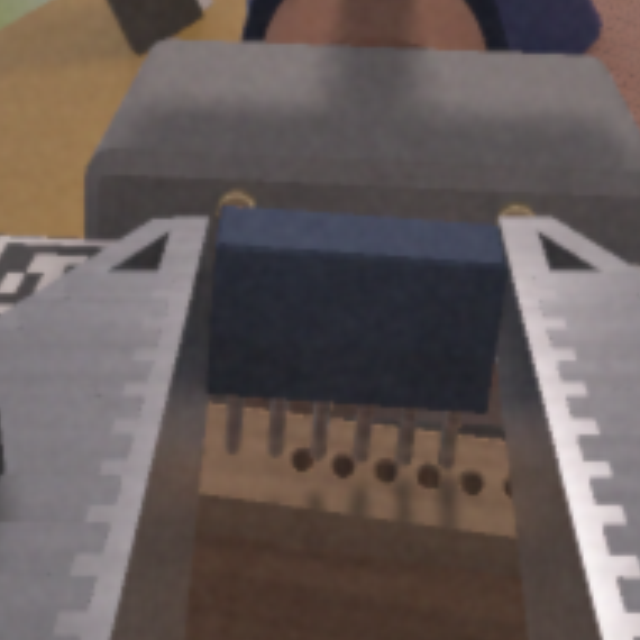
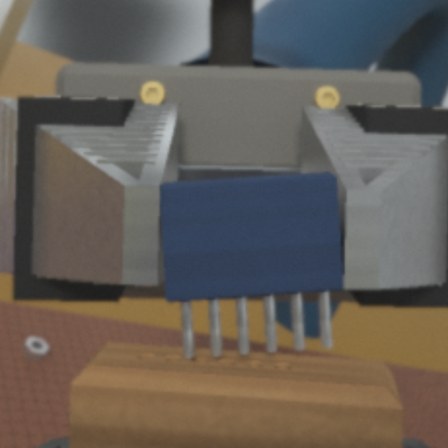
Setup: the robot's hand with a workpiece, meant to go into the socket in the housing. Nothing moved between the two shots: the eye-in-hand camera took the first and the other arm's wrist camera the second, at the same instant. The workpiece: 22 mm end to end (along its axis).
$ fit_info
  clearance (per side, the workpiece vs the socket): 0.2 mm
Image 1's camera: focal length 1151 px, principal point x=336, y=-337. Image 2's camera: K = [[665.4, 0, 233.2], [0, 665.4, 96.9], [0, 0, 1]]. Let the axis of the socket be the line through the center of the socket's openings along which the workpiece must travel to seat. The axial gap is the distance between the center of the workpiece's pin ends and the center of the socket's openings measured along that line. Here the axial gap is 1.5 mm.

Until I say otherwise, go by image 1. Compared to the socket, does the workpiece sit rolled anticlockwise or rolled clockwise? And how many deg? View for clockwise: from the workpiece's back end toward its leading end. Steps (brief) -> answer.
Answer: Across its leading end, its midline runs from x=226, y=446 to x=451, y=462
Matched to the socket, that would run from x=229, y=432 to x=451, y=477
So it's rolled about 8° anticlockwise
Answer: 8° anticlockwise
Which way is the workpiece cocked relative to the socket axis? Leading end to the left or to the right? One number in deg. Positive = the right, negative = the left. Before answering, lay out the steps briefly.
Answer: Leading end at x=339, y=454
20 mm back along its center line: x=359, y=253
If it were straight, that would be at x=337, y=251
The difference has a component of 22.8 px to the right
At about 12.94 px/mm, that's 22.8 / 12.94 = 1.8 mm
Its back end leans asin(1.8 / 20) = 5° that way, so its leading end points to the left
Answer: -5
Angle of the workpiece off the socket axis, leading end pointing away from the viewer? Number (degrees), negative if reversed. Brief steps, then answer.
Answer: If it were straight, the workpiece would be seen about 40° from end-on
It's seen about 40° from end-on
Its back end leans 40 - 40 = 0°
Answer: 0
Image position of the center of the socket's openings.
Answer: x=407, y=473
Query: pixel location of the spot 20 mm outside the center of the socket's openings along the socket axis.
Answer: x=409, y=271
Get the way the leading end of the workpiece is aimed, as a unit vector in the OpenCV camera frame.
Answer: [-0.08, 0.96, 0.27]
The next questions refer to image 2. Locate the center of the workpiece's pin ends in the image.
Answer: x=258, y=351
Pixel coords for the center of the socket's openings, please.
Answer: x=213, y=361
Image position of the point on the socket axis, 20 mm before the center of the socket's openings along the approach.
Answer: x=218, y=203
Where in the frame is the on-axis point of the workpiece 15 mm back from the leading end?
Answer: x=250, y=232
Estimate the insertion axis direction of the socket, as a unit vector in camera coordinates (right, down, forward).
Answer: [-0.03, 1.00, 0.00]
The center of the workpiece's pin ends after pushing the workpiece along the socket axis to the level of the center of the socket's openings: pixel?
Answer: x=257, y=363
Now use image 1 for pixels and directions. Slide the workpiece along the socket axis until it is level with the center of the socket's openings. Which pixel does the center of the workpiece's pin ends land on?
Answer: x=339, y=469
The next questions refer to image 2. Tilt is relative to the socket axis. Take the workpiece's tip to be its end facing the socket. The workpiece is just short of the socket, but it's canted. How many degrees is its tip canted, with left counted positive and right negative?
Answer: -5°
